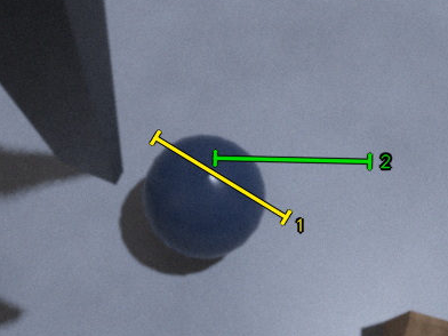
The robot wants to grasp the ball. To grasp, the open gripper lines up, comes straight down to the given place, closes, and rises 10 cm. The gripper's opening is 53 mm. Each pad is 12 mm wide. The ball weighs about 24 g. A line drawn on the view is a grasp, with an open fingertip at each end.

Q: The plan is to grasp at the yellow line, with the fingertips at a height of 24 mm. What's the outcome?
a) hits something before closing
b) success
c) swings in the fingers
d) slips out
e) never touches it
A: b
